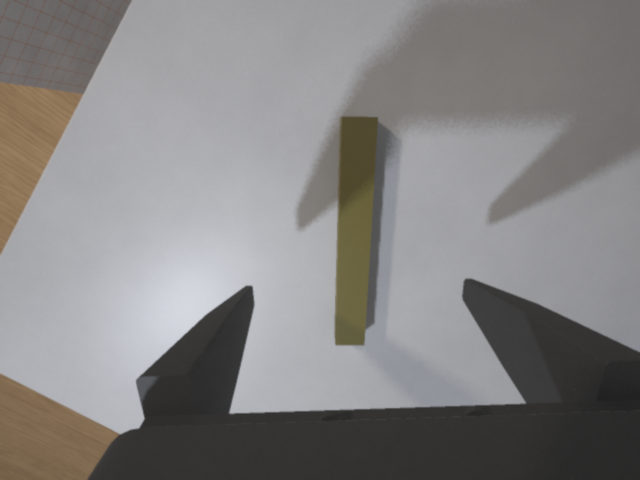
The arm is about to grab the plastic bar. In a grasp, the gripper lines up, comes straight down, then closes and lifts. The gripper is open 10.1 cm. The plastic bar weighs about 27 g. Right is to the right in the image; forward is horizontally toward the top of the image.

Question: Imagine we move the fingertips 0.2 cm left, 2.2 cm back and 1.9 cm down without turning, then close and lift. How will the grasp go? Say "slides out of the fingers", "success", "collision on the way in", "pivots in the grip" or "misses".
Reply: misses
